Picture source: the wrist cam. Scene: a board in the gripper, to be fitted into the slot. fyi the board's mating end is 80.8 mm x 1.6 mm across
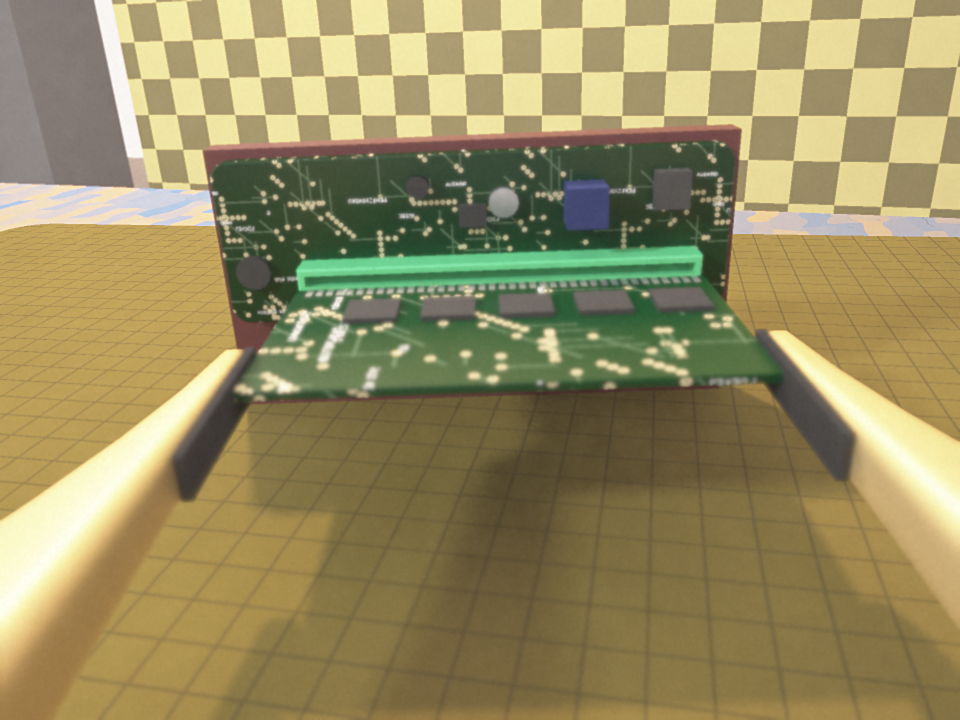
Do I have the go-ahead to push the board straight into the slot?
Yes. It's lined up and straight, so guide it straight in.
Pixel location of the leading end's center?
(500,286)
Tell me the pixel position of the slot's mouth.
(499,274)
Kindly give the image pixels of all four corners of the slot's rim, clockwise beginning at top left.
(309,276), (689,262), (689,273), (310,286)
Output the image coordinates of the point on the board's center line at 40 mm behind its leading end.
(505,369)
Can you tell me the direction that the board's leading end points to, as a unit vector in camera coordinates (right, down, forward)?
[0.00, -0.40, 0.92]
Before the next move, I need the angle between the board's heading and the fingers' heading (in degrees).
0°
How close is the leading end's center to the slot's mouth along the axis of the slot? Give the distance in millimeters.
7.7 mm
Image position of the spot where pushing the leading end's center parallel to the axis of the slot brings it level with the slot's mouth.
(499,274)
